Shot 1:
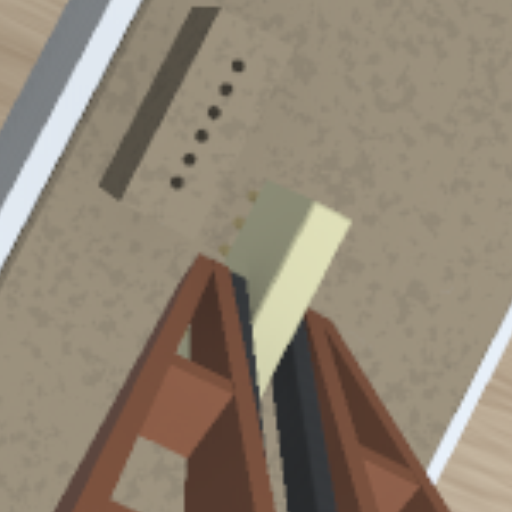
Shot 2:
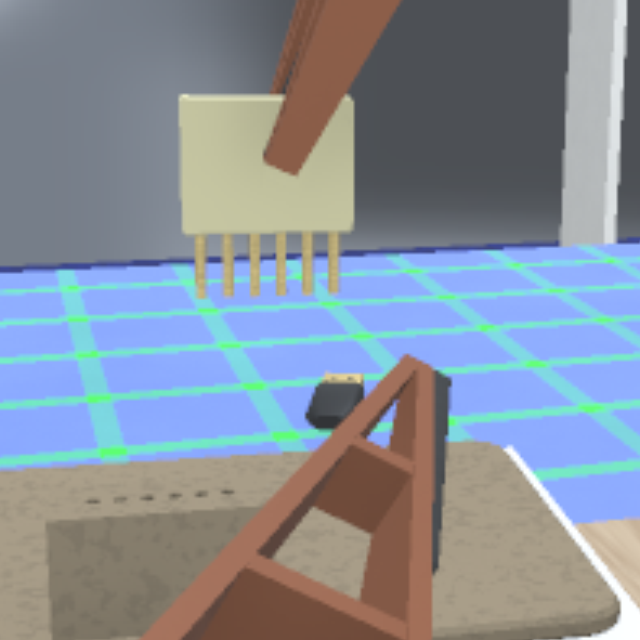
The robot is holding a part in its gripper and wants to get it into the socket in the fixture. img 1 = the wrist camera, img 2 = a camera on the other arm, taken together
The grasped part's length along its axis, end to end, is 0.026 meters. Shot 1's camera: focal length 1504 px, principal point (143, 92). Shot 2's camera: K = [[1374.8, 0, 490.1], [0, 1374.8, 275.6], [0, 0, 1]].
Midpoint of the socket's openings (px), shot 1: (207, 124)
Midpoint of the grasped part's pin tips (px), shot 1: (217, 263)
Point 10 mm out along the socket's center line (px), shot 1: (226, 130)
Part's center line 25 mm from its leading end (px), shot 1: (278, 307)
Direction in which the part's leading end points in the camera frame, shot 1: [-0.19, -0.06, 0.98]
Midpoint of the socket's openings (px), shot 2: (161, 496)
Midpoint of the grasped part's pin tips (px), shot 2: (268, 295)
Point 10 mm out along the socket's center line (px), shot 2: (159, 425)
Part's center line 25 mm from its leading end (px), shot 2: (266, 107)
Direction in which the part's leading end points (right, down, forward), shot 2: [-0.03, 0.97, 0.23]
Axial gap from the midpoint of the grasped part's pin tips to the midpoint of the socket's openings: 26.8 mm
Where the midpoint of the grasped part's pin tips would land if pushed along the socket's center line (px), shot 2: (269, 483)
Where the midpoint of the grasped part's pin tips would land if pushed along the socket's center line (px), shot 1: (169, 228)

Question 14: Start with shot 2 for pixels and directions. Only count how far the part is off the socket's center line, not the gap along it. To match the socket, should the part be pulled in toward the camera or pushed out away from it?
Pulled in

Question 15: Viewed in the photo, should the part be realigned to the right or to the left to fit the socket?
Left

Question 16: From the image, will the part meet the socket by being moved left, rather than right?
Yes

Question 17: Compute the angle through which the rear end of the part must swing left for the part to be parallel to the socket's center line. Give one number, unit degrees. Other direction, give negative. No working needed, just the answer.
0.0

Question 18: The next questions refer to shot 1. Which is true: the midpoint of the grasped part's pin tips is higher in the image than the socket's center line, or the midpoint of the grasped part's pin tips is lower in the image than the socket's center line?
Lower

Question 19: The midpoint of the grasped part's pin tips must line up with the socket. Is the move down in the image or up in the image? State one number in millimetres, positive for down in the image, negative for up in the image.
-13.7
